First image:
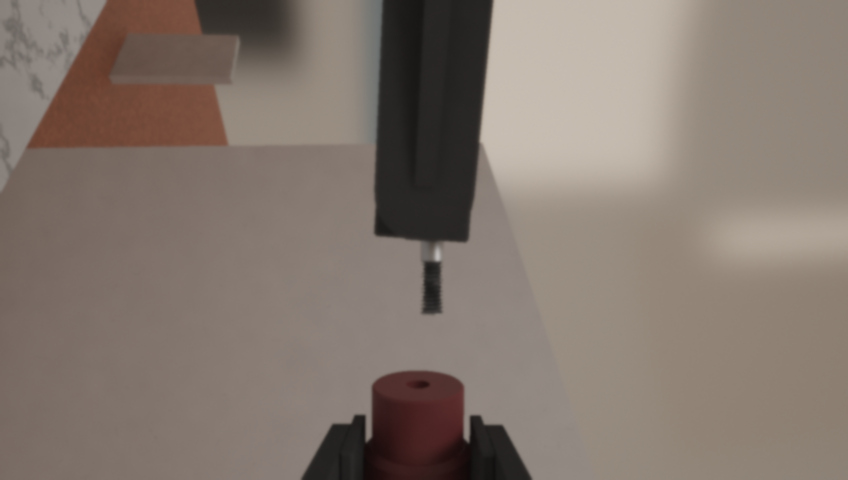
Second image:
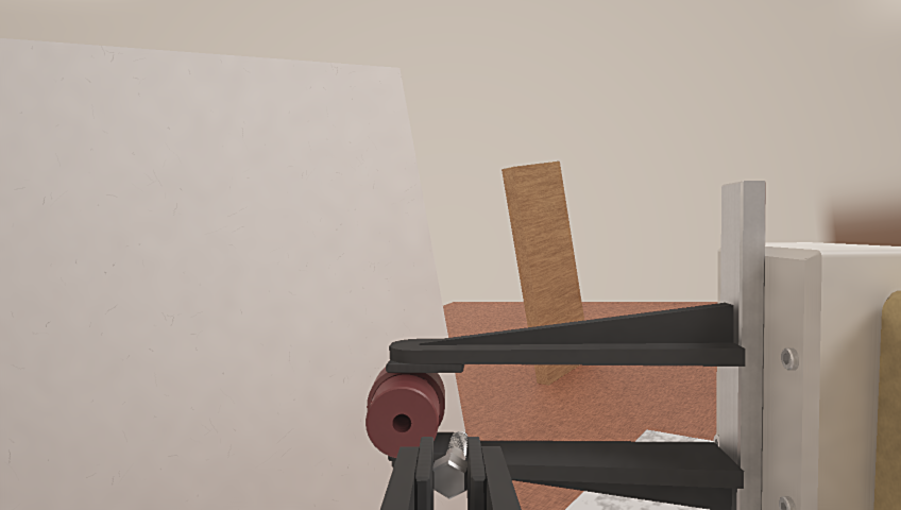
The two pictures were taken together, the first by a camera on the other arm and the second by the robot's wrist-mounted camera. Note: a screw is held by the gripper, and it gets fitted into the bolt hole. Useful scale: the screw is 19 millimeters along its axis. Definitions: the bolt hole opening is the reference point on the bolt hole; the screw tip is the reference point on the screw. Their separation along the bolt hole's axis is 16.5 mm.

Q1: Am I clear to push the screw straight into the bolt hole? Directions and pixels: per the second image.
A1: Not yet. Tilt the screw's tail end 7° to the right, pivoting on its tip. Move the screw 14 mm to the left and 4 mm further from the camera. Then guide it straight in.
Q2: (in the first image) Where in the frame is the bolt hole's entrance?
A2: [418, 384]
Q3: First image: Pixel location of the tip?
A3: [432, 314]
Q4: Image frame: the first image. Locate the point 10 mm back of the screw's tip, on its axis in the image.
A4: [432, 253]
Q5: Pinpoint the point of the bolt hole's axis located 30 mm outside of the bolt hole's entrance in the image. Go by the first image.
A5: [419, 228]
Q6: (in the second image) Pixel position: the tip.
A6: [460, 440]
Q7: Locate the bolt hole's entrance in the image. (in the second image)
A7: [401, 423]
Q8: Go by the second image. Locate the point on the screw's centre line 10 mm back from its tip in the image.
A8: [454, 460]
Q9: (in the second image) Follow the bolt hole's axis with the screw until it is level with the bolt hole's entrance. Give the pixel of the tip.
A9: [458, 413]
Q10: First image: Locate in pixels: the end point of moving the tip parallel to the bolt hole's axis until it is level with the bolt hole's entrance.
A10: [430, 413]
